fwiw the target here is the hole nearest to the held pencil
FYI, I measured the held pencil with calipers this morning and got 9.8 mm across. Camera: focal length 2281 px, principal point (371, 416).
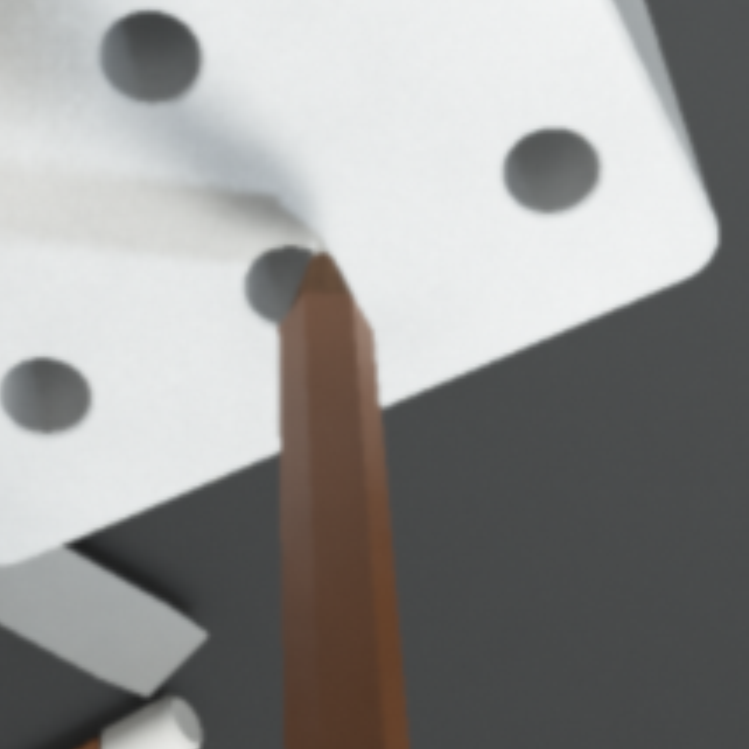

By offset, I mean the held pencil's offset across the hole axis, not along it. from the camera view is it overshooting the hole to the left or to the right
to the right
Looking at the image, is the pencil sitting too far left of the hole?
No
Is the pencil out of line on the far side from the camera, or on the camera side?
On the camera side, 6.3 mm.
